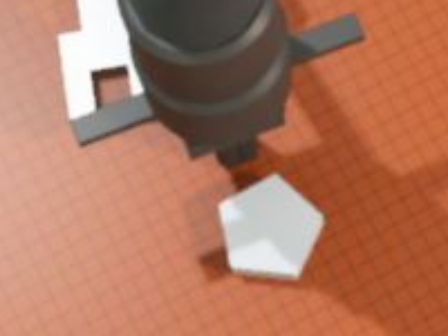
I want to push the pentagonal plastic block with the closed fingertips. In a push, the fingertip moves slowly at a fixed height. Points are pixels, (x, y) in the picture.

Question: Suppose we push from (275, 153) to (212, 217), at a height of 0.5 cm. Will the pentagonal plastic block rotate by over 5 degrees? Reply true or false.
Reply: true
